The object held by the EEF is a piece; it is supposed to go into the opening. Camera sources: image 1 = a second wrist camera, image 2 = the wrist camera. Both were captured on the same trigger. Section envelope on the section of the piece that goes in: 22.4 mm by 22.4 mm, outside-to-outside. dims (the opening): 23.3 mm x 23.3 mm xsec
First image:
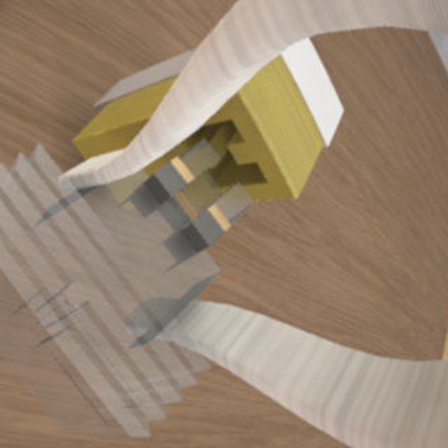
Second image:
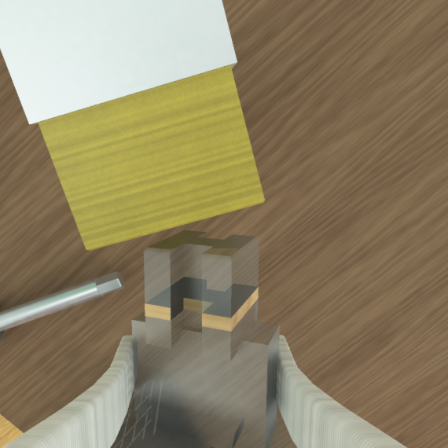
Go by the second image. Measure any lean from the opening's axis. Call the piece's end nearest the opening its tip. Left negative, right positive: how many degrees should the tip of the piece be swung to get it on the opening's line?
-16°
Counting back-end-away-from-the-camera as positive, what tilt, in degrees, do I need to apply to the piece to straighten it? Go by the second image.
3 degrees
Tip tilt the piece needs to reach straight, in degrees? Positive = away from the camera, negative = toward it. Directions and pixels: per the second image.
-3°
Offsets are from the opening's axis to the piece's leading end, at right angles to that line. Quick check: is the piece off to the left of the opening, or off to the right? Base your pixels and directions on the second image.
It's off to the right.
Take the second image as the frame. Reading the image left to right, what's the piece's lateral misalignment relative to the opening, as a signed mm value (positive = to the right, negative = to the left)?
+2.9 mm
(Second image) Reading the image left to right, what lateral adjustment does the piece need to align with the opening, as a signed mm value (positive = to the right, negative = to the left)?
-2.9 mm
